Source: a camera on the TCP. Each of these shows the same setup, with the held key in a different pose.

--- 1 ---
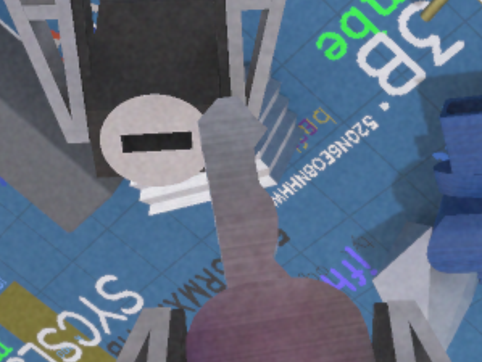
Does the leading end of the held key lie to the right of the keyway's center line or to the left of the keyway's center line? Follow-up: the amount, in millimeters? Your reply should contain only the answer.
8.8 mm right
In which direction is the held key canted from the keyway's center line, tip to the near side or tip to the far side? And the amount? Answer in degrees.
17.8 degrees to the near side
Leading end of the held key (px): (227, 102)
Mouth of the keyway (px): (156, 141)
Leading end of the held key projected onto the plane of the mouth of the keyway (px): (227, 96)
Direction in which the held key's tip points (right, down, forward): [-0.19, -0.85, 0.49]

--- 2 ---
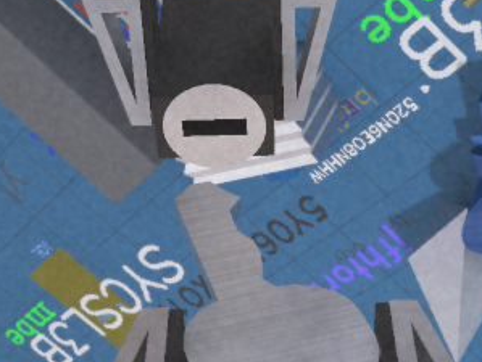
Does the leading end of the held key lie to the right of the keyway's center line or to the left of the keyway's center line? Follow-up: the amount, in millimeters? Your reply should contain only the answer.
1.5 mm left
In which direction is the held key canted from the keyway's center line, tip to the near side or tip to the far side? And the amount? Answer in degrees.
10.5 degrees to the far side
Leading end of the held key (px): (200, 189)
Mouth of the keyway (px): (214, 127)
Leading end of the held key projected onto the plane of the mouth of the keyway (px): (203, 136)
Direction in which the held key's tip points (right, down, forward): [-0.31, -0.53, 0.79]

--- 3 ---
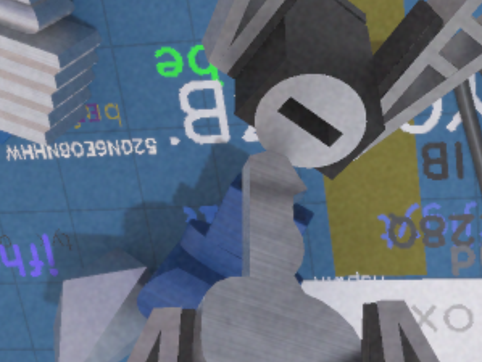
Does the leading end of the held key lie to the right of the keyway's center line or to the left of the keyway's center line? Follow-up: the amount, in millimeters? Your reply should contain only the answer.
4.8 mm left
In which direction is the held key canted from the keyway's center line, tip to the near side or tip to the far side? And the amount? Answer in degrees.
0.0 degrees
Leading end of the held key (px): (275, 159)
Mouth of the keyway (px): (310, 122)
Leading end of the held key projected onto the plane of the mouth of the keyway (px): (275, 158)
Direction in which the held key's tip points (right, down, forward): [-0.04, -0.65, 0.76]

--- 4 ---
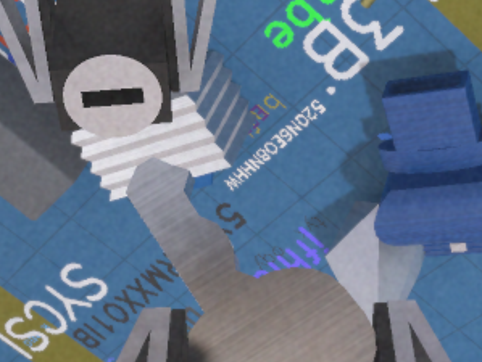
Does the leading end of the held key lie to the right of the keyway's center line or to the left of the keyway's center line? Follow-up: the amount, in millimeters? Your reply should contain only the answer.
4.6 mm right
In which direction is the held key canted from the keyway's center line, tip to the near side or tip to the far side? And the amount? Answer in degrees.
0.4 degrees to the near side
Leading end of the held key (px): (147, 167)
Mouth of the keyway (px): (112, 97)
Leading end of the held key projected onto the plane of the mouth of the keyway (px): (144, 67)
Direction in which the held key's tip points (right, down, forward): [-0.48, -0.61, 0.63]

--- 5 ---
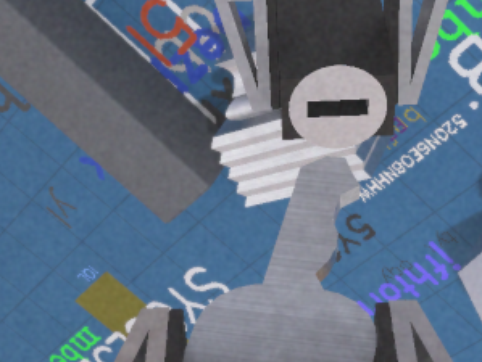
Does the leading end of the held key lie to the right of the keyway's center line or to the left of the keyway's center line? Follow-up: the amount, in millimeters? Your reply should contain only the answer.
1.1 mm left
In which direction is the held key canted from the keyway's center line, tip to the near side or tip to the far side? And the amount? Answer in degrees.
2.2 degrees to the far side
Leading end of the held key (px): (336, 163)
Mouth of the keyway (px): (338, 108)
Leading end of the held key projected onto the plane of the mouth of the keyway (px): (328, 90)
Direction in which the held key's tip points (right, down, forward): [0.18, -0.63, 0.75]

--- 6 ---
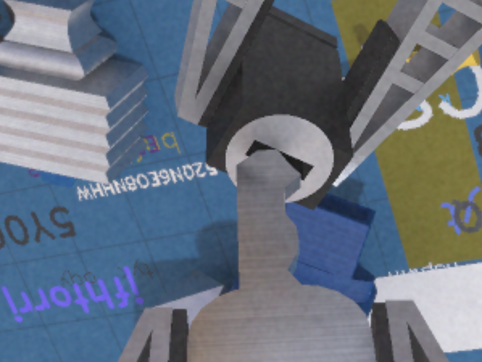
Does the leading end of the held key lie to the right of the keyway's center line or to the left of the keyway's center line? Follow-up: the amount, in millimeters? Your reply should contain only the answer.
1.5 mm left
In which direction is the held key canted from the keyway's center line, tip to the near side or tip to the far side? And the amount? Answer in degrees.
0.6 degrees to the near side
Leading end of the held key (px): (267, 156)
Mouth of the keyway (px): (279, 160)
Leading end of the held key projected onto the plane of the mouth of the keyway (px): (267, 153)
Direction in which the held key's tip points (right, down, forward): [-0.06, -0.66, 0.75]

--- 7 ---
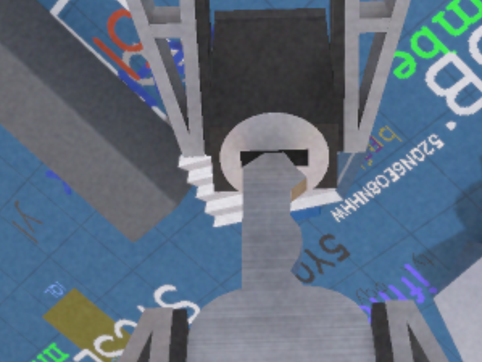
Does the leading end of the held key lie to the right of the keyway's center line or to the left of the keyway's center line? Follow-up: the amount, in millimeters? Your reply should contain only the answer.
0.0 mm
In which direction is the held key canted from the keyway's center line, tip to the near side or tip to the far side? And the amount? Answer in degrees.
0.0 degrees
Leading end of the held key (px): (274, 159)
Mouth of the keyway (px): (274, 158)
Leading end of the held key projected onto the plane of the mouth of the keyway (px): (274, 158)
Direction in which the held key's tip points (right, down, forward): [-0.04, -0.65, 0.76]

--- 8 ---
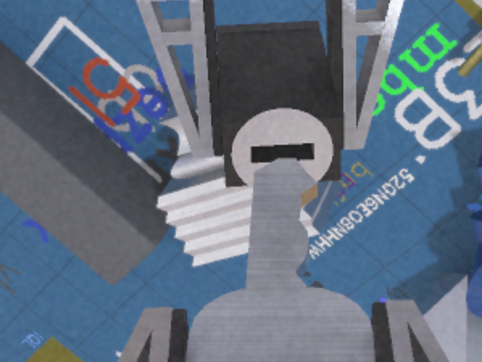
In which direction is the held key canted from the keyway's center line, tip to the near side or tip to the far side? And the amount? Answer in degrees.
0.9 degrees to the near side
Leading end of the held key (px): (286, 165)
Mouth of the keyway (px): (282, 152)
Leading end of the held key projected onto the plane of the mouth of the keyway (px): (281, 129)
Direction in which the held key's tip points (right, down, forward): [0.01, -0.63, 0.78]
